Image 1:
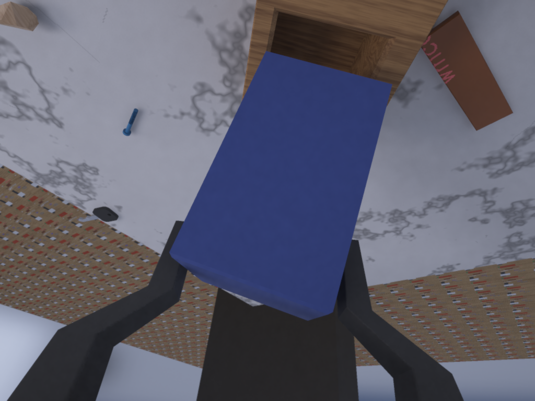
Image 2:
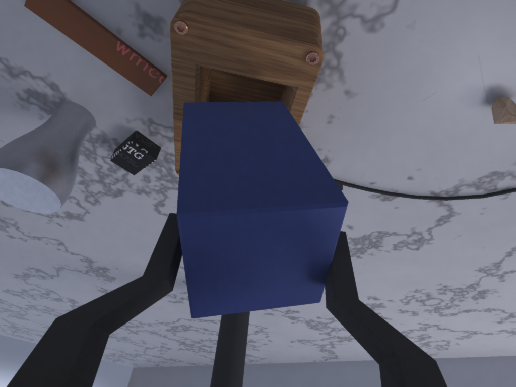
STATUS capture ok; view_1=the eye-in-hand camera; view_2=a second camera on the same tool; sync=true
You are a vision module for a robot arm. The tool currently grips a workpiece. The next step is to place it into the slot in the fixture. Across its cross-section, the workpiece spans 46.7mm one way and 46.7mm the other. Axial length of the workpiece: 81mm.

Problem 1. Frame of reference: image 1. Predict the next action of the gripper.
Tilt the workpiece's back end 16.5 deg right and 13.2 deg toward the camera, pivoting on its leading end. Twist it 7.3 deg clockwise, as seen from its back end. Move the workpiece 1 mm away from the camera. Then guide it straight in.
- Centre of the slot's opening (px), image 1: [317, 79]
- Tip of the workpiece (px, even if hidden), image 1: [318, 107]
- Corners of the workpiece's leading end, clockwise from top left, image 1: [269, 51], [389, 83], [356, 150], [268, 124]
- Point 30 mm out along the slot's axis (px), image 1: [317, 119]
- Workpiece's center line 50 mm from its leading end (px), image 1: [281, 211]
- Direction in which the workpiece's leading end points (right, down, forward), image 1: [0.33, -0.87, 0.36]
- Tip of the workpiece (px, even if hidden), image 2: [234, 145]
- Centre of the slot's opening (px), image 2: [240, 116]
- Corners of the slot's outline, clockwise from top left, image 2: [199, 68], [293, 89], [272, 154], [196, 139]
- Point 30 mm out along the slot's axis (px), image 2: [232, 154]
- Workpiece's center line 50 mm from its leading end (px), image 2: [247, 205]
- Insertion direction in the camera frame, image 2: [0.09, -0.78, 0.62]
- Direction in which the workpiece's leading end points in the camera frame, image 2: [-0.17, -0.59, 0.79]
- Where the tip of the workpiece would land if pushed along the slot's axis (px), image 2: [239, 117]
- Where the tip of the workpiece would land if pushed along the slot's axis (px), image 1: [318, 78]
